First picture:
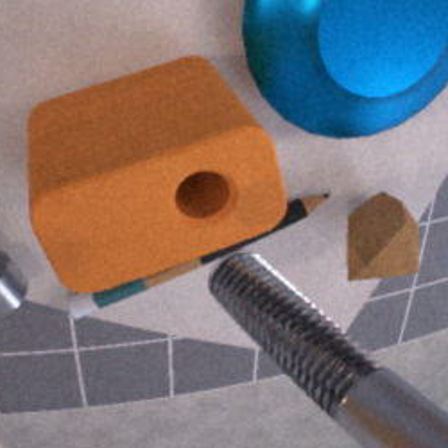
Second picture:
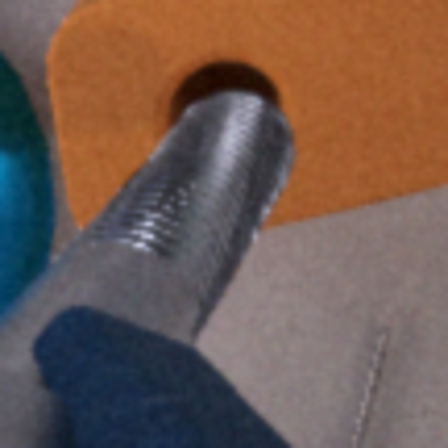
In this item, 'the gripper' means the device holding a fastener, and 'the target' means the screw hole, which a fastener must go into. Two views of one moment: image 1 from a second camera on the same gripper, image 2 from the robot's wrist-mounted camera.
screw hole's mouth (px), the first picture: [204, 198]
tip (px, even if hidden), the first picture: [233, 274]
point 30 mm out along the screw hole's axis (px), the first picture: [236, 259]
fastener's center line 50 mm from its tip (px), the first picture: [361, 394]
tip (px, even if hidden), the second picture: [234, 150]
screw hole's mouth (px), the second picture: [224, 119]
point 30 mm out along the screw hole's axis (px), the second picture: [222, 177]
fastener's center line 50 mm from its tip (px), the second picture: [117, 310]
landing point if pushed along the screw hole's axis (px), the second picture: [234, 93]
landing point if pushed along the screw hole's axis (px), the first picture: [201, 210]
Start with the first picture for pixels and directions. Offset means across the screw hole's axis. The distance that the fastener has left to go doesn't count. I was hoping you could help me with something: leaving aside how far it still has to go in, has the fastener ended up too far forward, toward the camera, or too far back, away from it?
back
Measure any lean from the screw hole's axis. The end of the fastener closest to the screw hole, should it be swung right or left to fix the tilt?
It should be swung right.
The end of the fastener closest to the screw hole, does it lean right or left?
It leans left.
